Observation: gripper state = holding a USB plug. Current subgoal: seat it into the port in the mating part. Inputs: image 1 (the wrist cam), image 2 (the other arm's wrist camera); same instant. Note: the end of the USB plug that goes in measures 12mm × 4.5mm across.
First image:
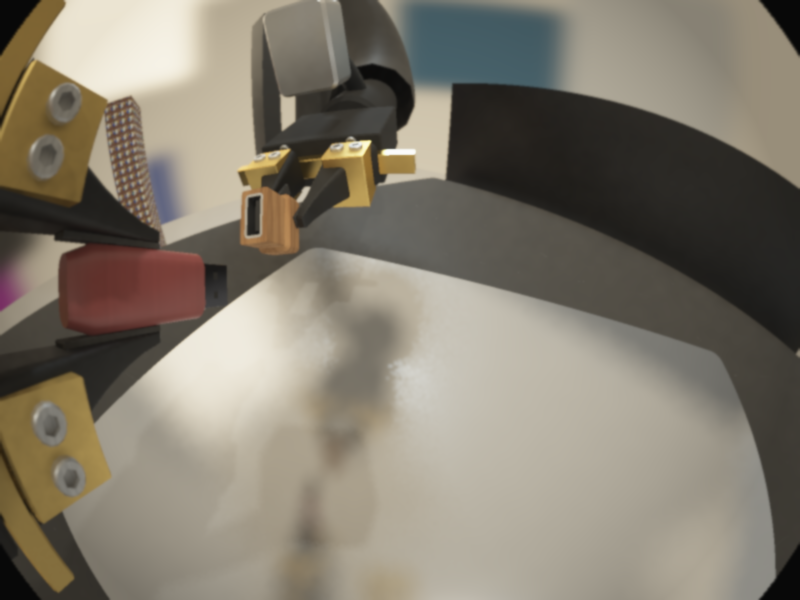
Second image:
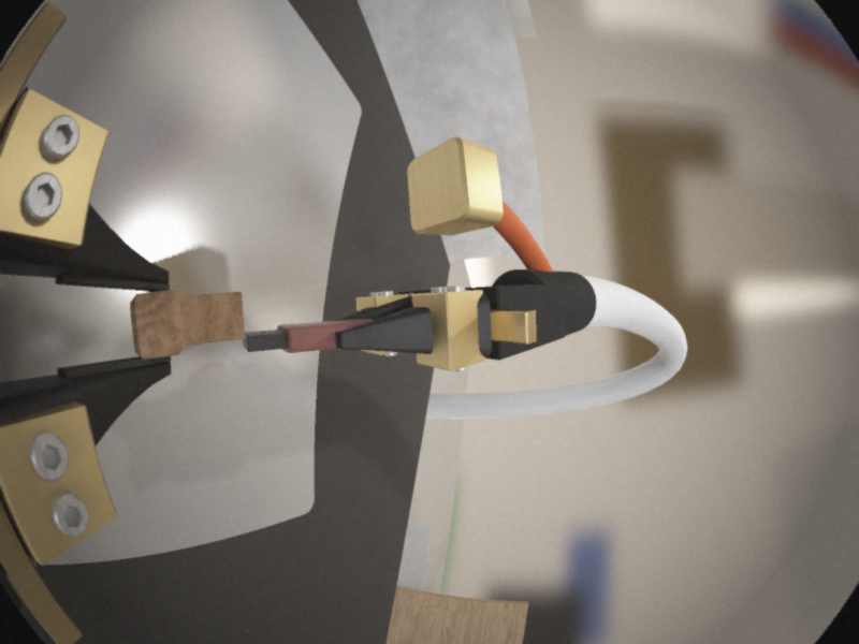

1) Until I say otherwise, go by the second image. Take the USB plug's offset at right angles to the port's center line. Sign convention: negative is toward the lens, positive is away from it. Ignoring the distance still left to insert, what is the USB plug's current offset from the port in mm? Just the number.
21.5
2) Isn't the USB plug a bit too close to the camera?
No
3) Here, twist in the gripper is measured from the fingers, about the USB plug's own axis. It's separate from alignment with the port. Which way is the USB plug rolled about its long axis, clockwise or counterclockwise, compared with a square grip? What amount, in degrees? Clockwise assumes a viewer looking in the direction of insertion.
Counterclockwise, 2°
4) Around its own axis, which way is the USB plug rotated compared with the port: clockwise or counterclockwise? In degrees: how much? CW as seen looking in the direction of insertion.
Clockwise, 1°
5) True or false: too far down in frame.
True
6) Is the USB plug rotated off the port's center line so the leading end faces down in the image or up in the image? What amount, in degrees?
Up, 2°
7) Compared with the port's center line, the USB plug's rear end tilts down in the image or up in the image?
Down
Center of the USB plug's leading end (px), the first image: (222, 285)
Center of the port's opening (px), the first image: (253, 215)
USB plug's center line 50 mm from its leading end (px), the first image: (66, 290)
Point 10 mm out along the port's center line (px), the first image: (235, 208)
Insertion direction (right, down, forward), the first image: [0.04, -0.07, 1.00]
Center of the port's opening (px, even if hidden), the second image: (238, 313)
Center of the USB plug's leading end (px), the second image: (244, 341)
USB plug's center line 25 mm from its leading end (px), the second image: (321, 335)
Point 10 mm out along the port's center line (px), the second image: (279, 309)
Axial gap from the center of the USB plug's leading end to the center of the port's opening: 3.4 mm
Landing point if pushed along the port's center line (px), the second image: (234, 343)
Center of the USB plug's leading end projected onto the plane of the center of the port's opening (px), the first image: (228, 285)
